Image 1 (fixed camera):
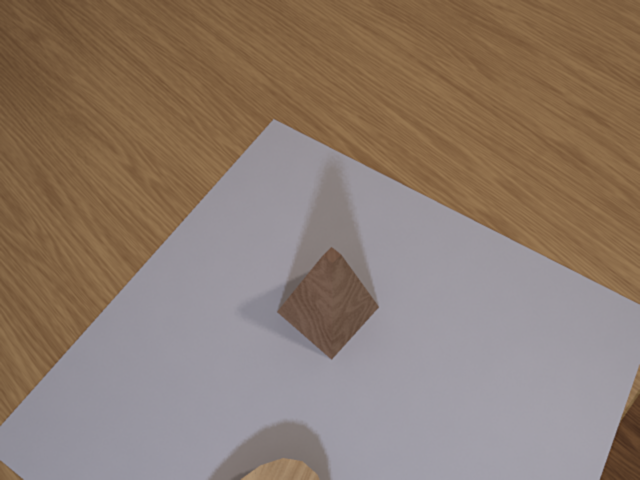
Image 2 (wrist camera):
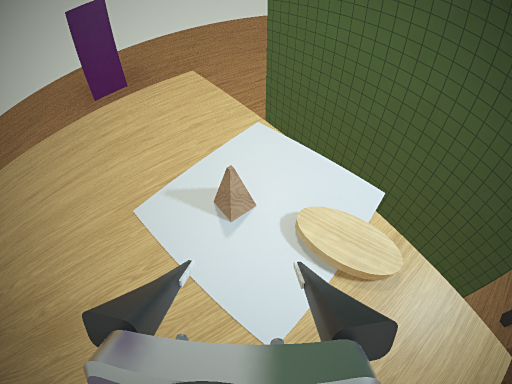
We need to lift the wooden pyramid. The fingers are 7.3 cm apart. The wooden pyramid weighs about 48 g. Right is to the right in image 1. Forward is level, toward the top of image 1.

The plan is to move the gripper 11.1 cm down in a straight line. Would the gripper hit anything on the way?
No.
